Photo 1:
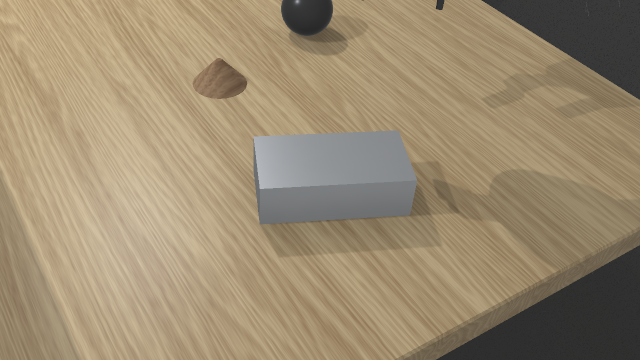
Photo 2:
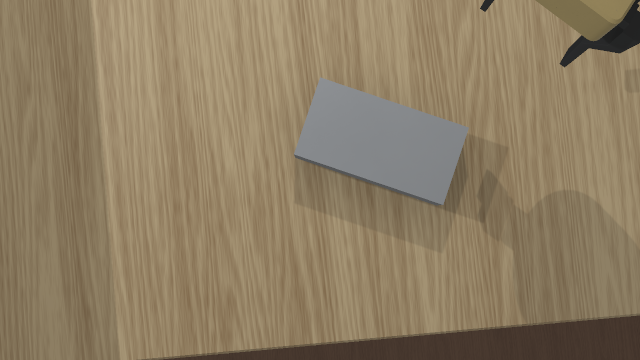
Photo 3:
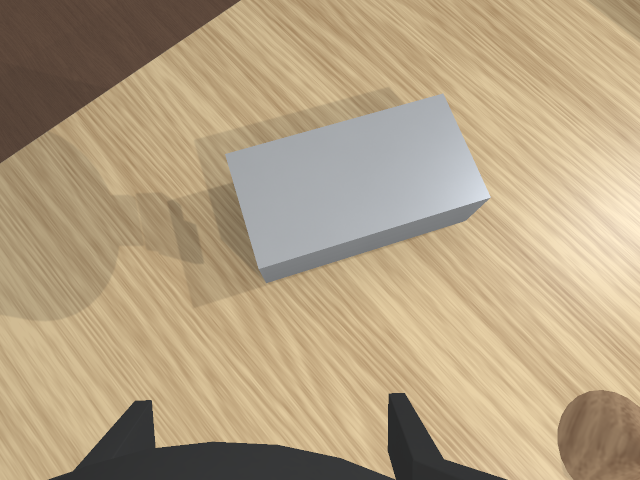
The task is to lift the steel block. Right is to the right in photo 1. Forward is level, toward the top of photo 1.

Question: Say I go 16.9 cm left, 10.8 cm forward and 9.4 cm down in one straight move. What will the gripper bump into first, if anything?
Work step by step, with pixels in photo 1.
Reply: Path of the gripper's tip: (400, 4) to (214, 29)
Height above the table: 12.1 cm to 2.7 cm
Nothing is in the way.
Answer: Nothing
